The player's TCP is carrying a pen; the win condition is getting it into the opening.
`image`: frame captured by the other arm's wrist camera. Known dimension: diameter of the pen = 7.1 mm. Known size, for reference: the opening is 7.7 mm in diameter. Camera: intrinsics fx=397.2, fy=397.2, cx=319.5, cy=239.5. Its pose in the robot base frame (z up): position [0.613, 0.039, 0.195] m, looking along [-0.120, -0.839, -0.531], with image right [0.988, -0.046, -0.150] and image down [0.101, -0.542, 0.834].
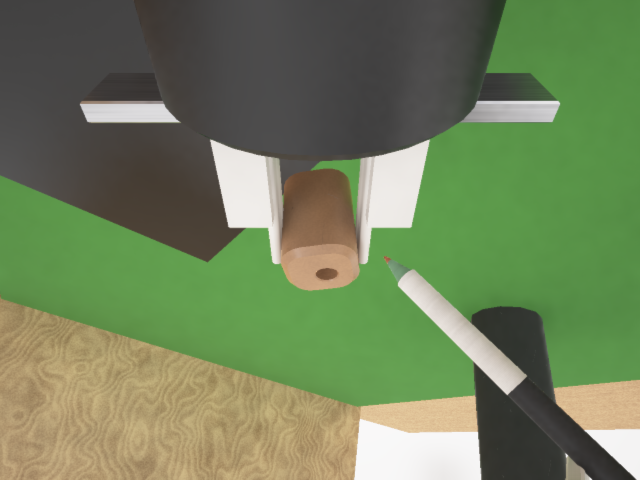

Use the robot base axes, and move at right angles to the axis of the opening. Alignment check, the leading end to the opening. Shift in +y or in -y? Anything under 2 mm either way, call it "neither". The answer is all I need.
-y

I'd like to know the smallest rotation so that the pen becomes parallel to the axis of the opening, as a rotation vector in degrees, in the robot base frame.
[0, -34, 3]

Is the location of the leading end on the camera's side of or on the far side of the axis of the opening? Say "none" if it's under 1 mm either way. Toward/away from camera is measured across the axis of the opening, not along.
Camera's side

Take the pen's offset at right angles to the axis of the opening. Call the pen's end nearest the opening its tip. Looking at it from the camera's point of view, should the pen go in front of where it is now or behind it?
behind

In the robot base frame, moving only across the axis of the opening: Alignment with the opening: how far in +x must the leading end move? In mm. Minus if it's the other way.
-19

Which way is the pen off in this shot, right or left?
It's off to the right.

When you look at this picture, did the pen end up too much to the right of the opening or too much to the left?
right

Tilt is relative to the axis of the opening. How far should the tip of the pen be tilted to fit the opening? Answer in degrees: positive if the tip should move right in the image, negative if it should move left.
+34°

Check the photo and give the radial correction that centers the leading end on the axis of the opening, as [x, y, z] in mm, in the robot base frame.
[-18.7, -9.9, 4.3]

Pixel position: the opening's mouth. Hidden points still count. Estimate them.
(326, 275)

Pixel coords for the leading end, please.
(384, 256)

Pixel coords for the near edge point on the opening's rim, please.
(325, 269)

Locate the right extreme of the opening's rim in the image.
(337, 274)

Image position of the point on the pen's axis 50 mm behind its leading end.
(512, 380)

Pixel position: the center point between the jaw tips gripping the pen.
(633, 468)

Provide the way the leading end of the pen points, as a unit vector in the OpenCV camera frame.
[-0.59, -0.63, 0.51]

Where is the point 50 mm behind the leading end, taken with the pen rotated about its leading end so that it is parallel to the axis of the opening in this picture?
(409, 419)

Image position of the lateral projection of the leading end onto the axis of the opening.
(326, 275)
